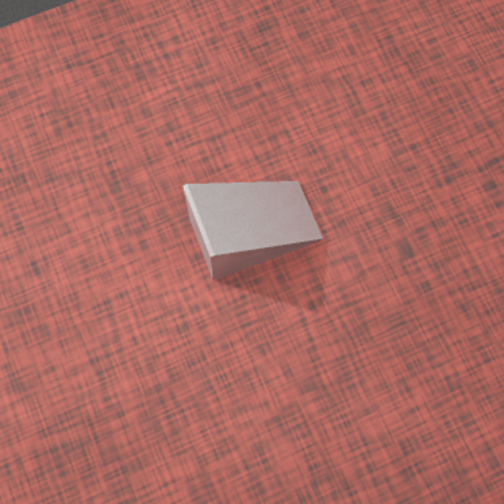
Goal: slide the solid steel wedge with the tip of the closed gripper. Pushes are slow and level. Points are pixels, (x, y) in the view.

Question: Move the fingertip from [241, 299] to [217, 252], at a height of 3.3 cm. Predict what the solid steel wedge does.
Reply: It slides, and turns clockwise by about 20° (seen from above).
